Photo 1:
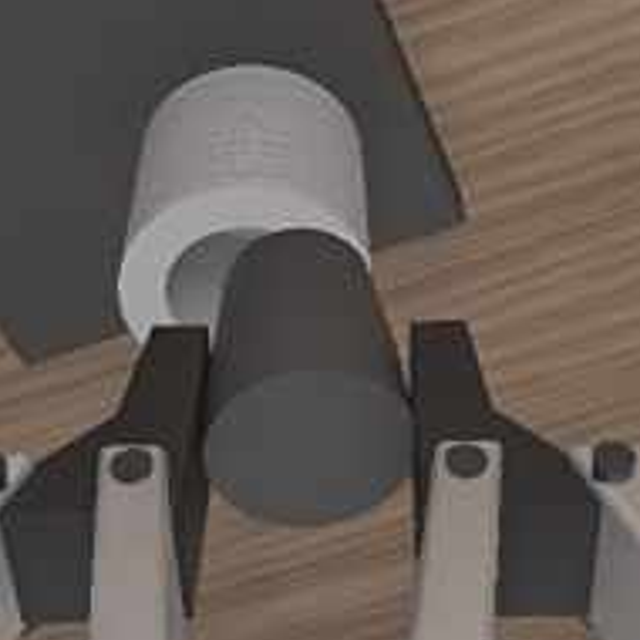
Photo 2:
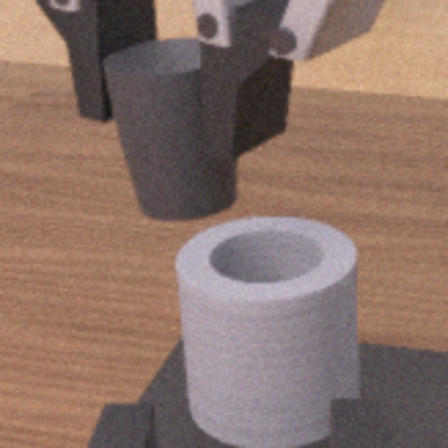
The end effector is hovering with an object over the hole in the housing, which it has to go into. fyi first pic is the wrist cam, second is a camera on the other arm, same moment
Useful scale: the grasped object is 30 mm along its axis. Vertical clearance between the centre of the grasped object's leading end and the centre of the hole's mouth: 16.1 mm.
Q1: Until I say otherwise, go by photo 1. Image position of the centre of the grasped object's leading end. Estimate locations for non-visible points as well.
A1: (297, 287)

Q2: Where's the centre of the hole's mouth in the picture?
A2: (246, 292)

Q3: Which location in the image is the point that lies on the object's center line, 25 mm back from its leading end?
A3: (309, 422)

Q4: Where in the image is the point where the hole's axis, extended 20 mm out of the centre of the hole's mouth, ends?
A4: (241, 387)

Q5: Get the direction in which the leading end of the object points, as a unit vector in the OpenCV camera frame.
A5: [-0.10, -0.50, 0.86]

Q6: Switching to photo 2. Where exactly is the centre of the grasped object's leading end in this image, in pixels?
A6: (188, 200)

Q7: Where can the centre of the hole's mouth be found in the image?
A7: (266, 255)

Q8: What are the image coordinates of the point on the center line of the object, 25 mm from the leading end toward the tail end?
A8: (172, 78)

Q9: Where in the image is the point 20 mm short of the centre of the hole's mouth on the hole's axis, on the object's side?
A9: (261, 166)

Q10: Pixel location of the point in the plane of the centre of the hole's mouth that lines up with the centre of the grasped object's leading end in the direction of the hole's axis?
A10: (194, 272)

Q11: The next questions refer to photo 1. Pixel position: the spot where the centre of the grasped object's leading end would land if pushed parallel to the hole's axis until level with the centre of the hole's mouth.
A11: (297, 216)

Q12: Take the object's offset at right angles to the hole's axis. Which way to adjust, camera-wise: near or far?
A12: Far.

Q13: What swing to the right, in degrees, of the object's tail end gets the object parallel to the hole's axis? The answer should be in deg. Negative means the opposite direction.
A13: -3
